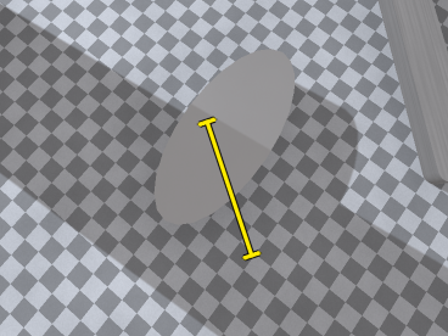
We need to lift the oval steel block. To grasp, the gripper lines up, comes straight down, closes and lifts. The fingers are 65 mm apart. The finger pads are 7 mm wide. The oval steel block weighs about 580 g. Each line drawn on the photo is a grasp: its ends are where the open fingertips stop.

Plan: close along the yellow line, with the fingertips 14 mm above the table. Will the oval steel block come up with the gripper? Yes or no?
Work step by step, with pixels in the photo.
Open fingertips: (207, 121) and (251, 255)
Way in: a finger hits the oval steel block at (212, 114).
Answer: No
